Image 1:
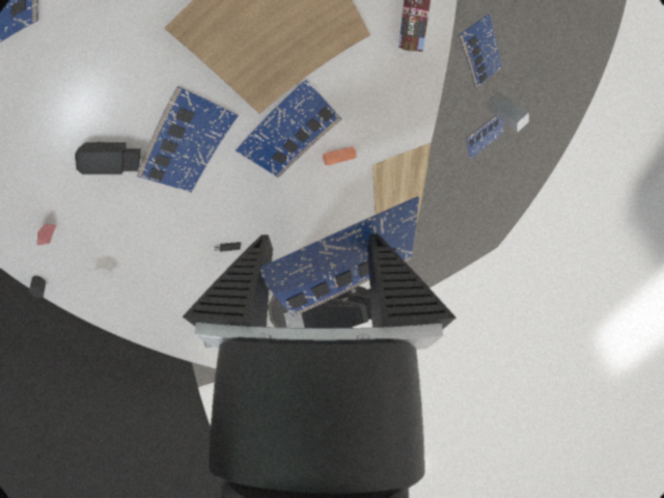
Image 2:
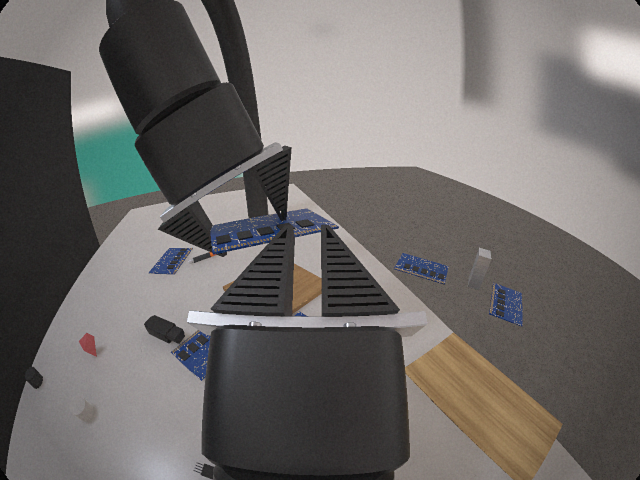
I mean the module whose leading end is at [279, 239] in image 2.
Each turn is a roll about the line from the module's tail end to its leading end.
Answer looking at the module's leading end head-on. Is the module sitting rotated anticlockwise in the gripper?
no
